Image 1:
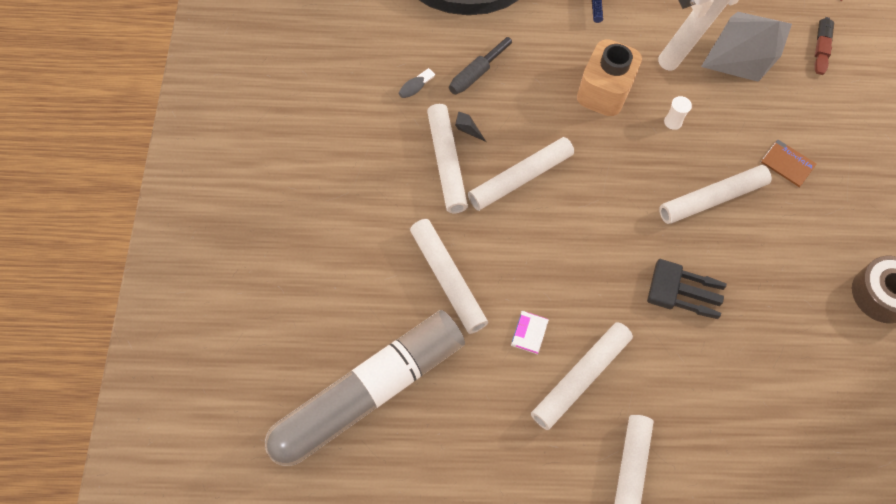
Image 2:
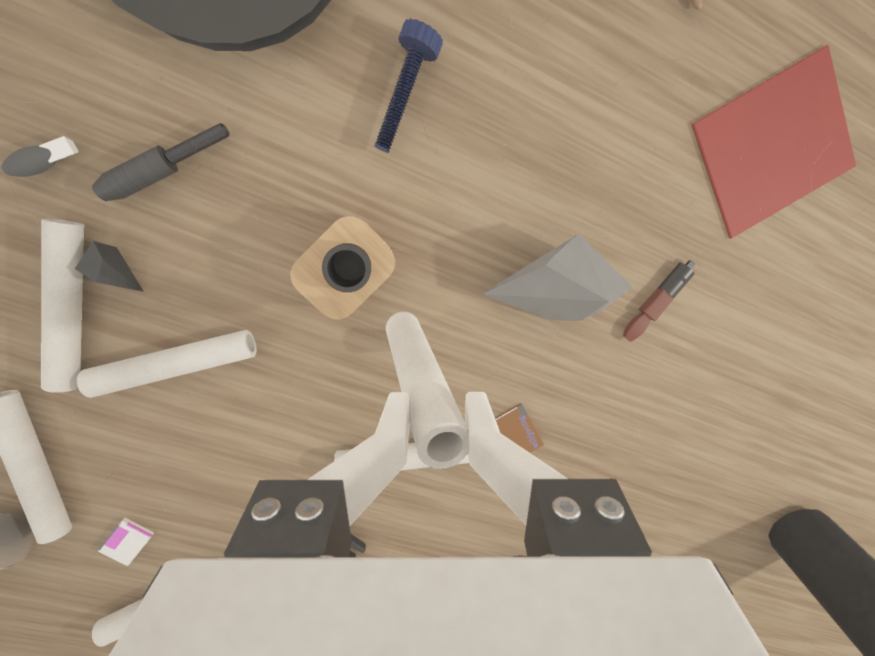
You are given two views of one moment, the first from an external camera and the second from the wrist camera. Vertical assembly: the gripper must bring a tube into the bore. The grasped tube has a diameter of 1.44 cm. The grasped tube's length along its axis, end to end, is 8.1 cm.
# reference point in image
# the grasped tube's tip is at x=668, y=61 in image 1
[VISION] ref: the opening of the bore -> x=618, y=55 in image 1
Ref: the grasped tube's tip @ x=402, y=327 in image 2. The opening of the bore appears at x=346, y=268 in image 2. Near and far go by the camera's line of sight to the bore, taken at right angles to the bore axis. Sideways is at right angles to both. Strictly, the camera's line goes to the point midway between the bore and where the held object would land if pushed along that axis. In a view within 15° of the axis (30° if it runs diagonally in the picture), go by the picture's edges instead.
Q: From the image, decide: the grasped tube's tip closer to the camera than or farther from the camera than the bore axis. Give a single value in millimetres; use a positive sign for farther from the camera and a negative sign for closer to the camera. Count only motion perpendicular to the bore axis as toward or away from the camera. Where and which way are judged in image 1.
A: -1.2

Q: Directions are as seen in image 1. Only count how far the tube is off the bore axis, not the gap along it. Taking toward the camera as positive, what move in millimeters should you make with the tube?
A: -1.2 mm

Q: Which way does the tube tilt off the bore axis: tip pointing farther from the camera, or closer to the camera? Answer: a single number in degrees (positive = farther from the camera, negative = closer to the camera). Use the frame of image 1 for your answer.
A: 3

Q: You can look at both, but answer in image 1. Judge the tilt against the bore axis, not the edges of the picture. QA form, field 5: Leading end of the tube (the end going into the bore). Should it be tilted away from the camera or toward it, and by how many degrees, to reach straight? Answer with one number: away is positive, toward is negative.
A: -3°

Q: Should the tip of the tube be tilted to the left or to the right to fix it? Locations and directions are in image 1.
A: The tip should be tilted to the right.

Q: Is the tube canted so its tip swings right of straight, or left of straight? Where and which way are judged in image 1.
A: Left

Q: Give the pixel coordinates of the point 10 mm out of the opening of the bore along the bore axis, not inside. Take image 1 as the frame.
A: x=621, y=45

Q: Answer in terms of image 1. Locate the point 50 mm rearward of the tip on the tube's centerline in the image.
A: x=701, y=18

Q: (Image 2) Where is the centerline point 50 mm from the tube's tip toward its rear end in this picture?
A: x=423, y=386

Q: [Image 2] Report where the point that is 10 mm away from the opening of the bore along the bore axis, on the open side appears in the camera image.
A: x=344, y=271

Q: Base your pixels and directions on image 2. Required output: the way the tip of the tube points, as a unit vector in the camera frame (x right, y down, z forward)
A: [-0.21, -0.38, 0.90]

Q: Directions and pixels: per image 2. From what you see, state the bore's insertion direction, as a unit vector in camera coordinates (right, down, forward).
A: [-0.13, -0.24, 0.96]

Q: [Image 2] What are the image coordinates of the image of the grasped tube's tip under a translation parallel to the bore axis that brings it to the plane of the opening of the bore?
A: x=401, y=321

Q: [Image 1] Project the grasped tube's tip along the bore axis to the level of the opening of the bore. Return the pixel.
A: x=663, y=72
